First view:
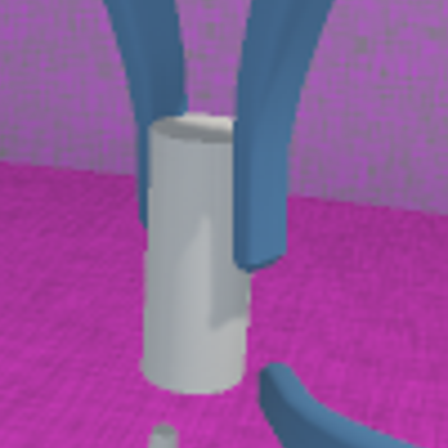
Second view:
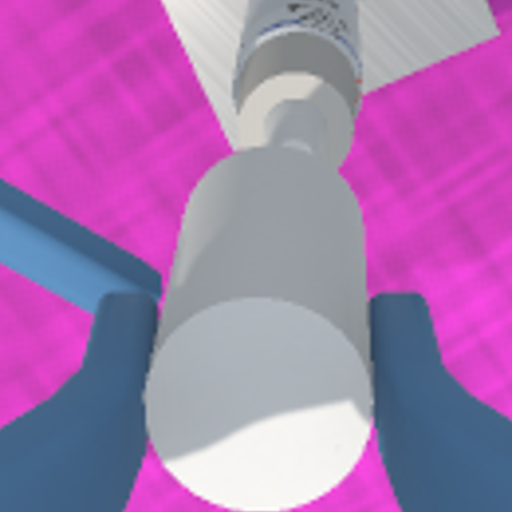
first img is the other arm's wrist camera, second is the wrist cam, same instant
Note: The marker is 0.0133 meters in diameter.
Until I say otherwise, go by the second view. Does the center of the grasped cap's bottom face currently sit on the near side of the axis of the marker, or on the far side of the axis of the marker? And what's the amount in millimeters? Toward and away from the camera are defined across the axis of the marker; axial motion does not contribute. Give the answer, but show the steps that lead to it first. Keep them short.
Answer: The second view: leading end at (273, 232), marker at (293, 159)
The first view: leading end at (192, 371), marker at (164, 429)
Let g be the gap along the axis, d the offset away from the second view's camera, and s the offset to the right in the second view
s ≈ -1.4 mm
In the second view it looks 6.8 mm out along the axis: 0.28 g + 0.96 d + 0.01 s = 6.8
In the first view it looks 9.9 mm out along the axis: 0.86 g + 0.31 d + 0.4 s = 9.9
Solving: g = 10.7 mm, d = 4.0 mm
Final answer: 4.0 mm to the far side
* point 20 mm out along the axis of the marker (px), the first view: (170, 322)
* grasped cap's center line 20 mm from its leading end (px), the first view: (199, 257)
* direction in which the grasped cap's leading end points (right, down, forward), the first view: [0.00, 0.92, 0.39]
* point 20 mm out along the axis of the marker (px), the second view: (289, 222)
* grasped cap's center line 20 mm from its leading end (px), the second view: (266, 307)
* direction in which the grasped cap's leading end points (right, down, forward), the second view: [0.03, -0.27, 0.96]
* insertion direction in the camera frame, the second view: [0.03, -0.27, 0.96]
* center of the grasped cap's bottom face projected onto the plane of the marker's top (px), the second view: (275, 198)
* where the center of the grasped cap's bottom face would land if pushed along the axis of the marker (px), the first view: (188, 427)

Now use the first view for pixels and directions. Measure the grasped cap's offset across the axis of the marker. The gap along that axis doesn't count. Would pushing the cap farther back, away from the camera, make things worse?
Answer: Yes

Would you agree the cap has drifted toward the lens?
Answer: No
